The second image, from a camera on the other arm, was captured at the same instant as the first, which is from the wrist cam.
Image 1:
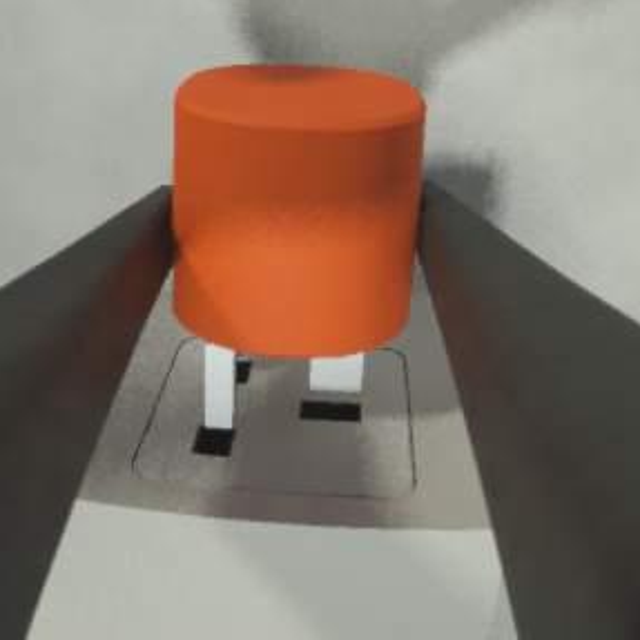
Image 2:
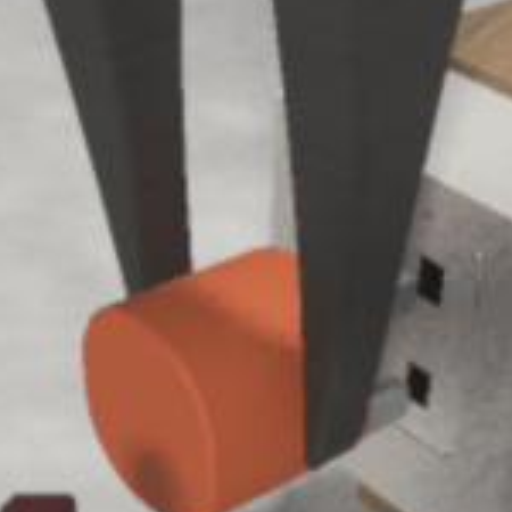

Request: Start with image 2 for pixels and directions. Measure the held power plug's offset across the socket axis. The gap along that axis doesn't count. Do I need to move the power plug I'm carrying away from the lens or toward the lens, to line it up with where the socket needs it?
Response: I need to move it toward the lens.
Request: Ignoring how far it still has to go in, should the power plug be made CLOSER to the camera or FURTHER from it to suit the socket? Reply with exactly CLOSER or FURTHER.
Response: CLOSER
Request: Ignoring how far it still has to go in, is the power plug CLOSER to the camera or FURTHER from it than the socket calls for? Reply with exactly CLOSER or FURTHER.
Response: FURTHER
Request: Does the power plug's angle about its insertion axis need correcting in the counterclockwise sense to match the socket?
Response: No.
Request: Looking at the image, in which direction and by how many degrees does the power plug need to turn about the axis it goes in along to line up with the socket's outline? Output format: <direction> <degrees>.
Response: clockwise 2
